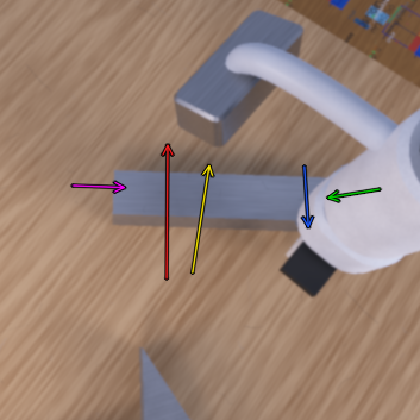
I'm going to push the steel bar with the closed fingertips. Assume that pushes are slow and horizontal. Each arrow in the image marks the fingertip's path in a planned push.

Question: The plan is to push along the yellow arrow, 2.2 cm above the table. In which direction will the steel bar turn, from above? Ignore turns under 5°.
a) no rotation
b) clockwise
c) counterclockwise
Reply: b
